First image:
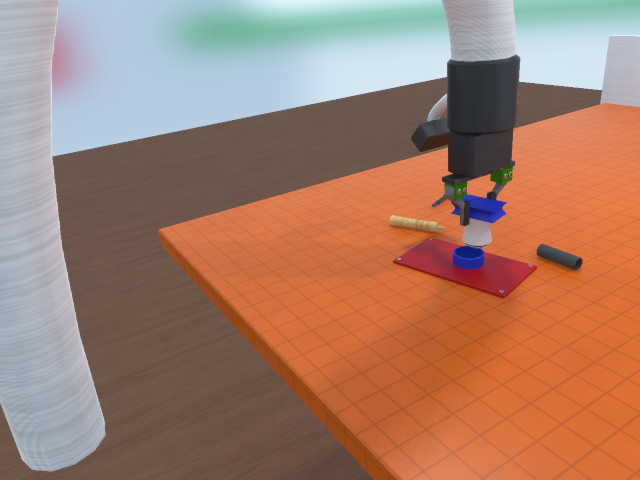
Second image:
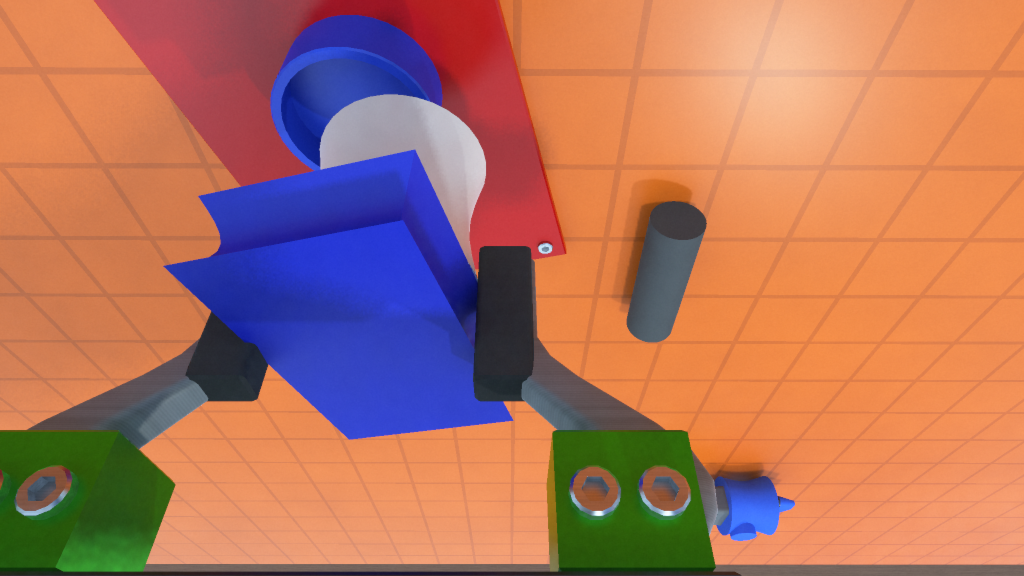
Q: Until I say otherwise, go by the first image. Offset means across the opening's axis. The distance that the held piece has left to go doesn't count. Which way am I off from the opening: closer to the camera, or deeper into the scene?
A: Deeper into the scene.

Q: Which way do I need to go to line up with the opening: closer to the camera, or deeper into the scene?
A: Closer to the camera.

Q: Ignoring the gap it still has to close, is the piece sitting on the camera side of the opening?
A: No

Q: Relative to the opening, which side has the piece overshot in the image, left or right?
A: Right

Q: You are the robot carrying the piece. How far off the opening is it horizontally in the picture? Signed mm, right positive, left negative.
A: +8.7 mm

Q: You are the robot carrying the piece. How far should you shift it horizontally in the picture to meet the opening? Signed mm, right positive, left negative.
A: -8.7 mm
